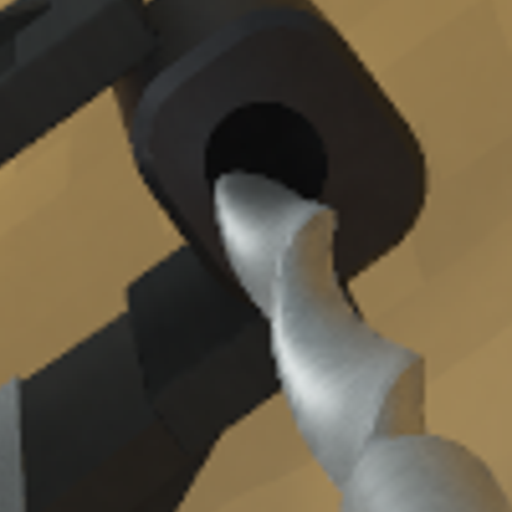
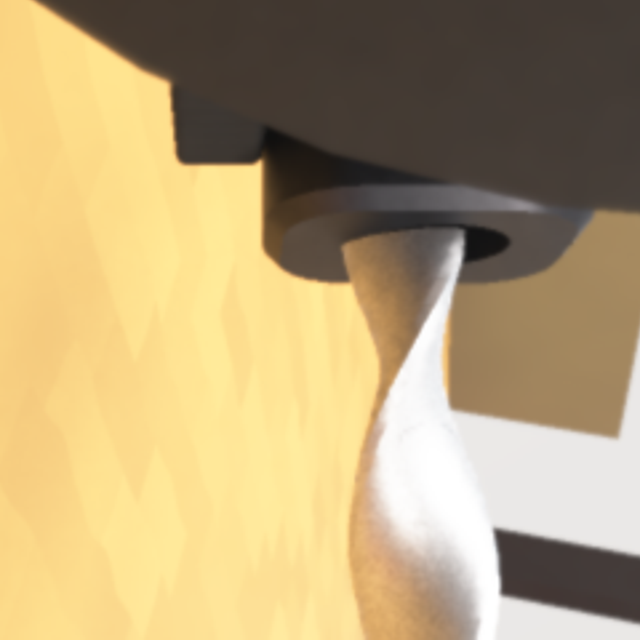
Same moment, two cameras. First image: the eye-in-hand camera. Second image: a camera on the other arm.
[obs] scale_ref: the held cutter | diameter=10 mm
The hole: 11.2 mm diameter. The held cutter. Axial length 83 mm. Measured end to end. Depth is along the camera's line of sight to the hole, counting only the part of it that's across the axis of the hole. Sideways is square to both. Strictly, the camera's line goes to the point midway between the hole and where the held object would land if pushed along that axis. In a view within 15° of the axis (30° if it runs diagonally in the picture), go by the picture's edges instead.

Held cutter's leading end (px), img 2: [402, 240]
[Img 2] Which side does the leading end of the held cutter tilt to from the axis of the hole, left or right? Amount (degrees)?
0.0°
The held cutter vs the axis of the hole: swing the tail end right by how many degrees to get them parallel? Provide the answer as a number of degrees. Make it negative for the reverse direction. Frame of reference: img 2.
0.0
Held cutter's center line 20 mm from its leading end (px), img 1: [318, 309]
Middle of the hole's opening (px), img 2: [436, 246]
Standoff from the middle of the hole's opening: 0.1 mm
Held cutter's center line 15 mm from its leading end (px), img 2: [415, 447]
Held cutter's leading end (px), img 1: [267, 205]
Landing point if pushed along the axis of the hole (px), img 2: [402, 238]
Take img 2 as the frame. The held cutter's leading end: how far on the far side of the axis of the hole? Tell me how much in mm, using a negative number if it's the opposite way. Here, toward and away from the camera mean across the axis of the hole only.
-2.5
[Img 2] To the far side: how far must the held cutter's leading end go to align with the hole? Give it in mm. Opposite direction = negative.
2.5
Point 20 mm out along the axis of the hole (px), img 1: [316, 261]
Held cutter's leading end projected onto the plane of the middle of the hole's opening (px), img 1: [266, 204]
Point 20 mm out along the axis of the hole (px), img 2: [457, 524]
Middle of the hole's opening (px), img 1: [265, 164]
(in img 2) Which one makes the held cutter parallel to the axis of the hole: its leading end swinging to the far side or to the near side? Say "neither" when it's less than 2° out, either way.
neither
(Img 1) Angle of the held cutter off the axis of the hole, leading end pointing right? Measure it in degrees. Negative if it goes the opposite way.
0.0
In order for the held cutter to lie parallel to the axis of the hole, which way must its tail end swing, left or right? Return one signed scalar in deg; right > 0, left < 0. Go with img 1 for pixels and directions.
0.0
